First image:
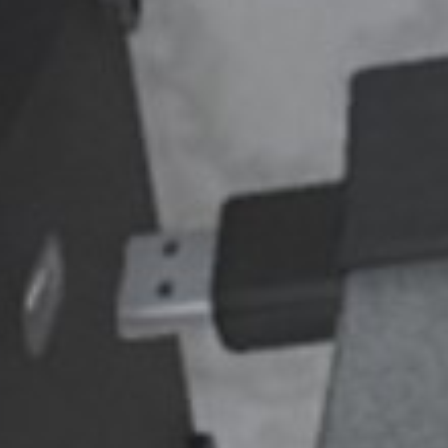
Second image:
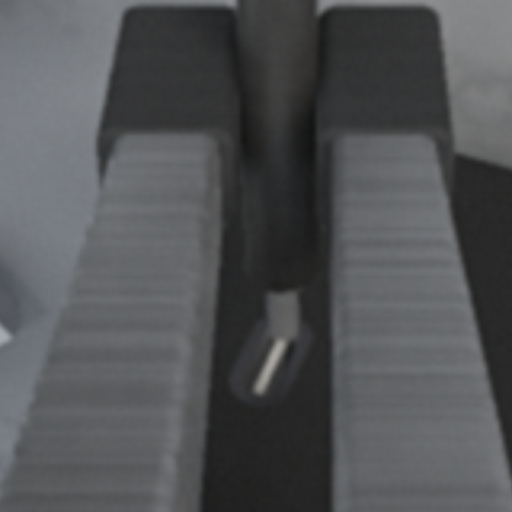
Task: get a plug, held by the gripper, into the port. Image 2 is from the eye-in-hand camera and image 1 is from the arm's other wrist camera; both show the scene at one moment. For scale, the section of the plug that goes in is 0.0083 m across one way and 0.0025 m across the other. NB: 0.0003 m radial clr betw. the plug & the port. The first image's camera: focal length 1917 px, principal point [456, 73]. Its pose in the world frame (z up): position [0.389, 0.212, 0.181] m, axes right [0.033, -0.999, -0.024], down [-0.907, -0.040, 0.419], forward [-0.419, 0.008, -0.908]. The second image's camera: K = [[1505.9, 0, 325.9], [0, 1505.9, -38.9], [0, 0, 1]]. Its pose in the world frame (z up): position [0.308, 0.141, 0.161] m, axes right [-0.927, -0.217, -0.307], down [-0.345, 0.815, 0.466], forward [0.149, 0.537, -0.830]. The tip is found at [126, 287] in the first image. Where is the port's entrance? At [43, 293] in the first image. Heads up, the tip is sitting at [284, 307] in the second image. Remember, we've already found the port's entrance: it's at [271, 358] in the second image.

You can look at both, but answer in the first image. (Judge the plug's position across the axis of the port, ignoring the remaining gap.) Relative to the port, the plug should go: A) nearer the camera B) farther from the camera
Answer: A

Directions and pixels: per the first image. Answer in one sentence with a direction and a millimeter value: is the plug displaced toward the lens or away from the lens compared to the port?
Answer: It is displaced 0.9 mm away from the lens.
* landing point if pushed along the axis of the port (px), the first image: [47, 292]

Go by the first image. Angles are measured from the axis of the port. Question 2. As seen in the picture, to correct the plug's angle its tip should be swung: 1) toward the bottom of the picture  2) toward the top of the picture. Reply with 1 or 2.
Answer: 2

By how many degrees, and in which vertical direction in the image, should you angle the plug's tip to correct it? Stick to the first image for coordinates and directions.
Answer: 4° up
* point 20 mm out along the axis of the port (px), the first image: [337, 275]
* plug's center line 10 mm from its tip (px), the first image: [269, 268]
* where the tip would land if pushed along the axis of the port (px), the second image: [278, 353]

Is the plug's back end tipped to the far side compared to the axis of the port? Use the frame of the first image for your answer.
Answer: no

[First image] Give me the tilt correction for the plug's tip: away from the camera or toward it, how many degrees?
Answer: Toward the camera, 5°
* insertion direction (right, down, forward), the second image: [-0.11, 0.85, 0.52]
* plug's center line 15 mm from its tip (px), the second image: [281, 169]

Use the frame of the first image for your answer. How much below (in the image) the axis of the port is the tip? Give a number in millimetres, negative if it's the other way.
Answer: -0.1
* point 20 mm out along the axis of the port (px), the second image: [293, 179]

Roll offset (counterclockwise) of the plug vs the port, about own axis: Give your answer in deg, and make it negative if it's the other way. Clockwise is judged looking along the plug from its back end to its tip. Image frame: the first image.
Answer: 18
